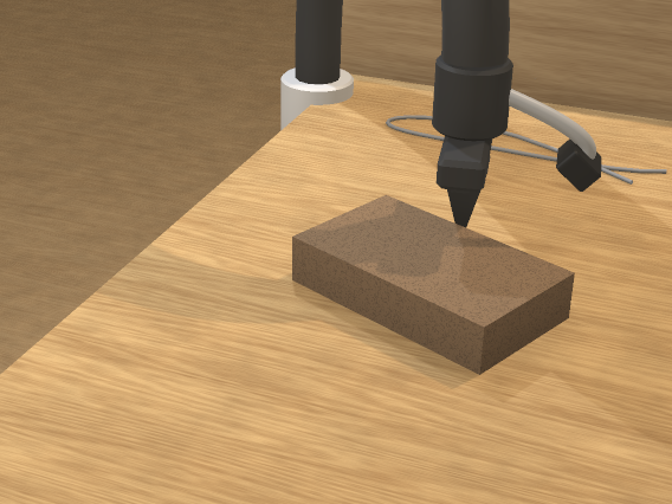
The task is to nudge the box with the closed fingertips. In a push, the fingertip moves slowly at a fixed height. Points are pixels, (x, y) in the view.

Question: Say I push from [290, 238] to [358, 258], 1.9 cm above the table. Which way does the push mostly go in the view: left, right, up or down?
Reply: right

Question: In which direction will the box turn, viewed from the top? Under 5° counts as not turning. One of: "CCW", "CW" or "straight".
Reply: straight
